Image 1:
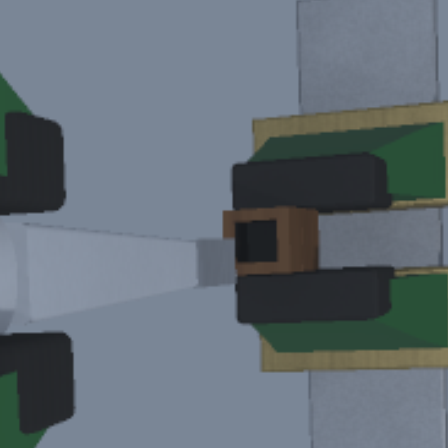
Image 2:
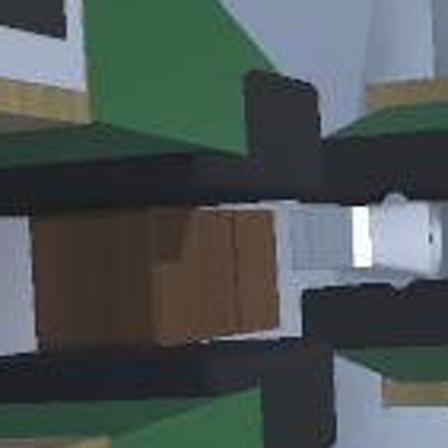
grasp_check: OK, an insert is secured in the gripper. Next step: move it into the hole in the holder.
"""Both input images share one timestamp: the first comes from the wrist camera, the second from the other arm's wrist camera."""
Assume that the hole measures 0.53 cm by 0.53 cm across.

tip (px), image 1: (214, 262)
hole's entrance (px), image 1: (256, 241)
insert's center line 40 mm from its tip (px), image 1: (60, 271)
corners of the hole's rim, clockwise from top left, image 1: (234, 222), (276, 219), (278, 261), (235, 263)
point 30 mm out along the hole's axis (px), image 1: (201, 241)
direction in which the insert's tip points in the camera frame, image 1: [0.53, -0.09, 0.84]
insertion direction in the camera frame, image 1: [0.43, -0.09, 0.90]
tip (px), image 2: (320, 238)
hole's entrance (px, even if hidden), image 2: (221, 273)
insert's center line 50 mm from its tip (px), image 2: (393, 240)
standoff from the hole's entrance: 25.4 mm
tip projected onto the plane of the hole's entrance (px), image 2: (223, 239)
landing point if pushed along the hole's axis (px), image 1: (258, 260)
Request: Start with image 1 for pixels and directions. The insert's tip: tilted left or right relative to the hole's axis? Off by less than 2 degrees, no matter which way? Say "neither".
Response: right
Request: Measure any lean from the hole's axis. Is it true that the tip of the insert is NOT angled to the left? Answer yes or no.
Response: yes
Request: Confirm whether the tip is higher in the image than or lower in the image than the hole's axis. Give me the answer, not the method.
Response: lower
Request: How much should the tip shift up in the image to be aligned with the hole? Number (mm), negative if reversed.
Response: +2.3
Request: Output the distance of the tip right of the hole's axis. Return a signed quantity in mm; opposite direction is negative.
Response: +0.4
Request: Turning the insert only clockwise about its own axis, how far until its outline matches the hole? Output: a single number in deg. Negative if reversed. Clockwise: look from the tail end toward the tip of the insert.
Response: 0
